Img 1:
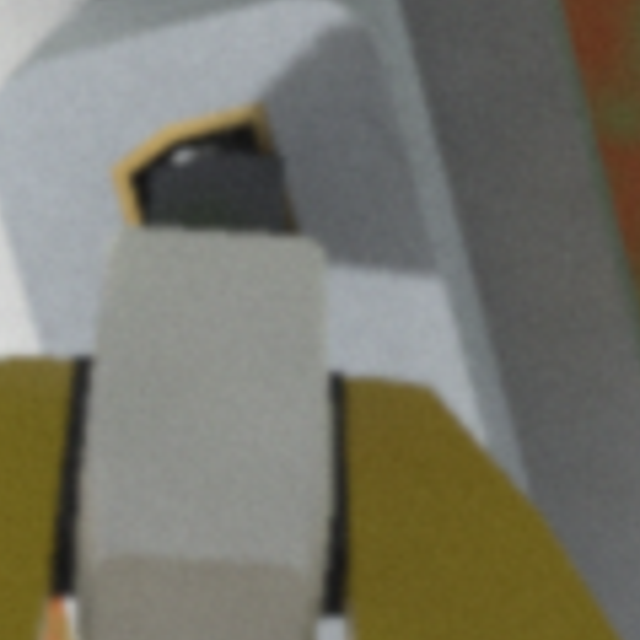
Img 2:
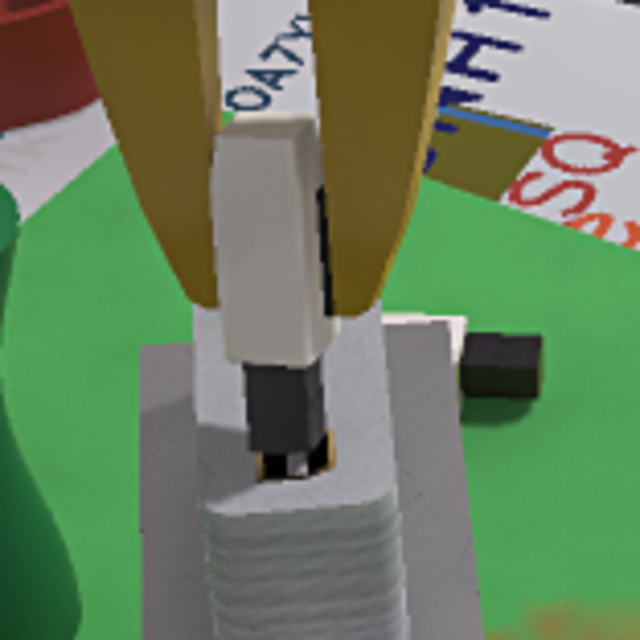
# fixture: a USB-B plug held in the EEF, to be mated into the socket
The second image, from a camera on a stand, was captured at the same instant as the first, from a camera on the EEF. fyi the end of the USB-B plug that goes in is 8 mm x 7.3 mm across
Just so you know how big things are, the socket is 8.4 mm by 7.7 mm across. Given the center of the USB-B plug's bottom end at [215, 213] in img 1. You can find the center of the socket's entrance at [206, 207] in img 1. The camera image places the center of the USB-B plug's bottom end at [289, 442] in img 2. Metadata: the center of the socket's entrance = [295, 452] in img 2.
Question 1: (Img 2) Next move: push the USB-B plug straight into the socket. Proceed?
Not yet. Tilt the USB-B plug's tail end 16.9° toward the viewer, pivoting on its tip. Roll it 20.0° anticlockwise, as seen from its tail end. Move the USB-B plug 0.6 mm to the right. Then guide it straight in.
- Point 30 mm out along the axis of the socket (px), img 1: [147, 345]
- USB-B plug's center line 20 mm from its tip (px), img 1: [207, 408]
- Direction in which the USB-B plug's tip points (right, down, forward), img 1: [0.07, -0.50, 0.86]
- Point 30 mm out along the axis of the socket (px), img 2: [276, 250]
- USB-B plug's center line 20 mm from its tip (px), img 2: [278, 283]
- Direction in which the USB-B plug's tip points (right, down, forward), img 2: [0.05, 0.95, 0.30]
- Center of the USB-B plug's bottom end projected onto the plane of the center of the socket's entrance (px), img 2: [290, 451]
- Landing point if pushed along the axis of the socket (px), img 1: [217, 208]
